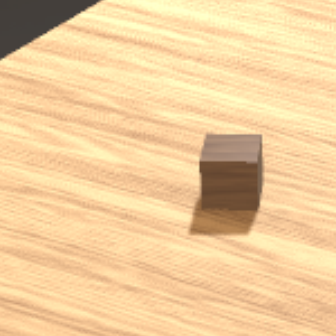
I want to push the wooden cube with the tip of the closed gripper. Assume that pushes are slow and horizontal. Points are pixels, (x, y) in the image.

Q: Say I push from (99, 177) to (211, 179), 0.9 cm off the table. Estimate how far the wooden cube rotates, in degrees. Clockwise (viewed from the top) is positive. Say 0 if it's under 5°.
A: 0
